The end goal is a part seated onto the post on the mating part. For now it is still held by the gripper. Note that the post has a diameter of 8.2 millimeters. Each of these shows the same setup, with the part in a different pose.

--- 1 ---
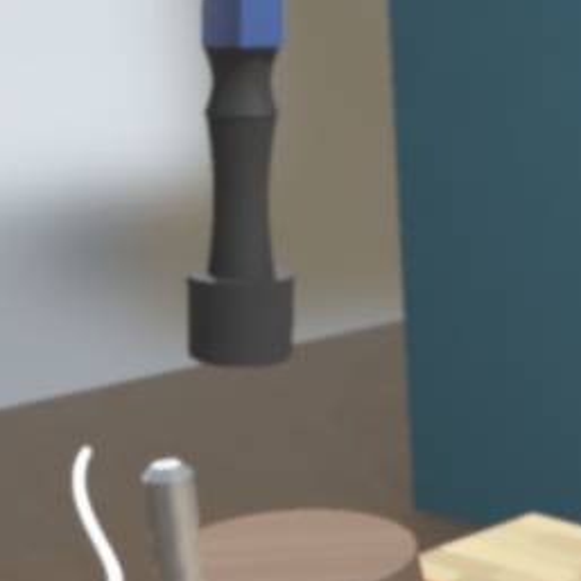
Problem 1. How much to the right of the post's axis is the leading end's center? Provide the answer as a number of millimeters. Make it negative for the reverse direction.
+14.3
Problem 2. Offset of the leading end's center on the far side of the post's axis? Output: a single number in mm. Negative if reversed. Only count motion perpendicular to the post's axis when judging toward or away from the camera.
+22.3
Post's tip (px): (165, 464)

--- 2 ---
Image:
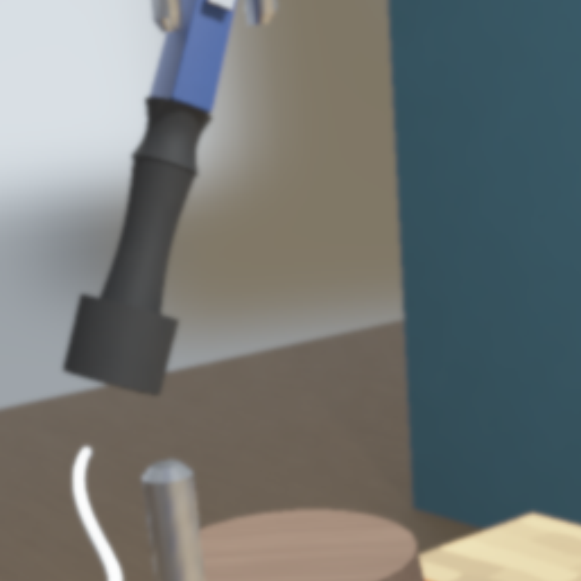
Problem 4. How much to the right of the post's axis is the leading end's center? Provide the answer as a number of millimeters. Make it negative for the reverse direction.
-7.4
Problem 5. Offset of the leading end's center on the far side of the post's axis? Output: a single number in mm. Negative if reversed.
+29.5
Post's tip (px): (165, 464)
